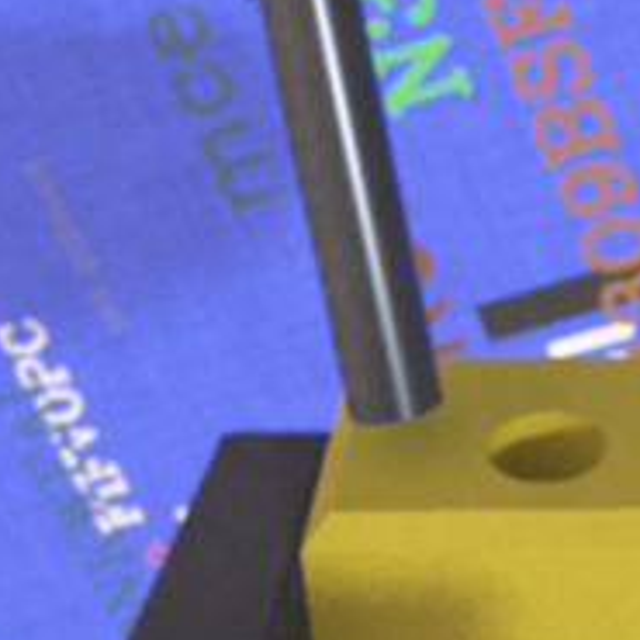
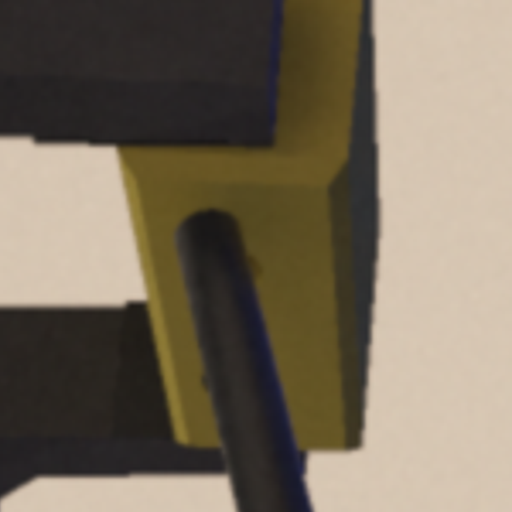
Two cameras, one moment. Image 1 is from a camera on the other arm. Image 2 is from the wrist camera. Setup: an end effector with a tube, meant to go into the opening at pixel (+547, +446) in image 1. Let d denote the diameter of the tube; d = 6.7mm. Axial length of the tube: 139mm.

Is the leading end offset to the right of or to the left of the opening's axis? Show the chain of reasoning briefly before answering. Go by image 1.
Leading end at (396, 408), opening at (547, 446)
Gap along the axis ≈ 3.5 mm
Pushed straight in, it lands at (400, 449)
Its miss has a component of 146.1 px to the left
Scale that way ≈ 14.29 px/mm
Offset = 146.1 / 14.29 = 10.2 mm
Answer: left
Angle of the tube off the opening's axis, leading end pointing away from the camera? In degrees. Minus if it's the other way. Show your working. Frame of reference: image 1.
If it were straight, the tube would be seen about 56° from end-on
It's seen about 74° from end-on
Its back end leans 74 - 56 = 18° further from the camera, so its leading end points nearer to the camera
Answer: -18
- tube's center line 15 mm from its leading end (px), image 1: (352, 200)
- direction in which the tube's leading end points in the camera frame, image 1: [0.17, 0.96, 0.23]
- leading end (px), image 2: (208, 235)
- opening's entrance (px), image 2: (222, 270)
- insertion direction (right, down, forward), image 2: [0.06, -0.89, 0.44]
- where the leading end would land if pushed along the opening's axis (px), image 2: (211, 206)
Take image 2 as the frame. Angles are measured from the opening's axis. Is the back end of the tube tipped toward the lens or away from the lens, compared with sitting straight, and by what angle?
Toward the lens, 12°
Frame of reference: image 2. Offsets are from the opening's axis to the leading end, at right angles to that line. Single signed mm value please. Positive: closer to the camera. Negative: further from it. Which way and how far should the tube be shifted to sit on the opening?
-10.1
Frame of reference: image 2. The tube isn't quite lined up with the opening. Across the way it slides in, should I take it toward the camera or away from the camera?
away
